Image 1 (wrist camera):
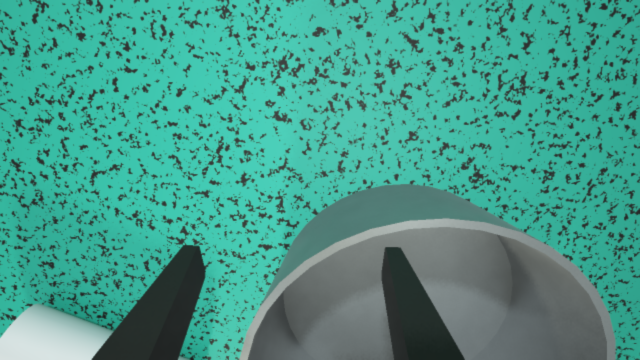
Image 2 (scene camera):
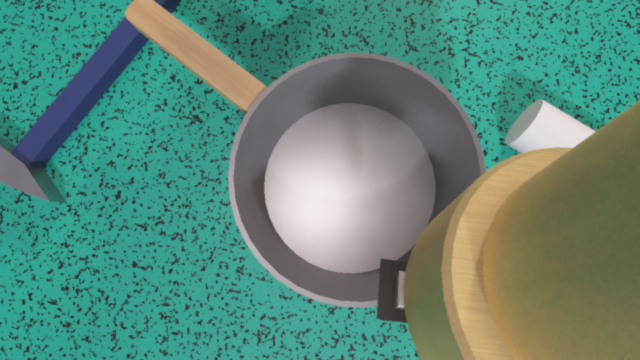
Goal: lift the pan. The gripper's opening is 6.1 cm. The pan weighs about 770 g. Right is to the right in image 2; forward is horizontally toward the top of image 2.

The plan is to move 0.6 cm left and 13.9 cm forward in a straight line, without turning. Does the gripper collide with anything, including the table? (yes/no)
no
